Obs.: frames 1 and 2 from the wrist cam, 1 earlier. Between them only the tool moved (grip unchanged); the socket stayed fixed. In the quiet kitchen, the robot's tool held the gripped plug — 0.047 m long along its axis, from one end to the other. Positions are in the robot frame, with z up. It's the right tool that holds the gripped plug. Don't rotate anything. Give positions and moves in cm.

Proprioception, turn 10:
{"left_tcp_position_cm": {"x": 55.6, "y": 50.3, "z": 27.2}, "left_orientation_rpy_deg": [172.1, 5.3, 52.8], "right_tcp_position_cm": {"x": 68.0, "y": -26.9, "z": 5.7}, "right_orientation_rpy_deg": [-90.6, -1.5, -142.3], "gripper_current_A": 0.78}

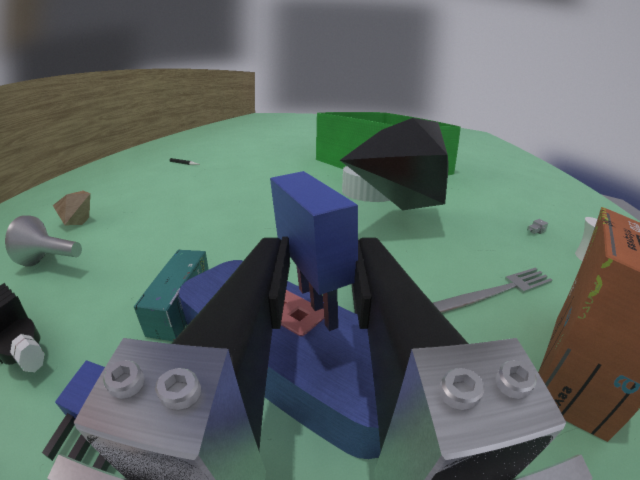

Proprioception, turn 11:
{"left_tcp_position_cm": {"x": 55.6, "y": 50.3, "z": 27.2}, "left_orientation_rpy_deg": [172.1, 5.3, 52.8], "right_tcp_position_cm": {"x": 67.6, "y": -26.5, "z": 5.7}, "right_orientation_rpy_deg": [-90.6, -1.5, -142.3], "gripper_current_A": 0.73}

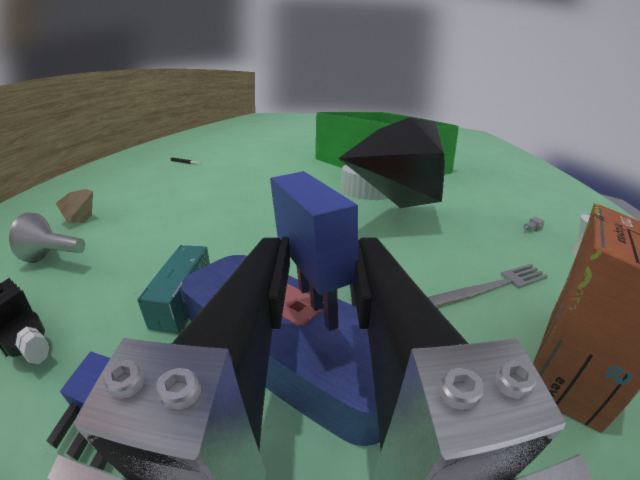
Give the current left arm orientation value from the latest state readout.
[172.1, 5.3, 52.8]

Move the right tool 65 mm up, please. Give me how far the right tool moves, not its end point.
{"x": 0.0, "y": 0.0, "z": 6.5}

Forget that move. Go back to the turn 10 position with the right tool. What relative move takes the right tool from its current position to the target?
{"x": 0.4, "y": -0.4, "z": 0.0}
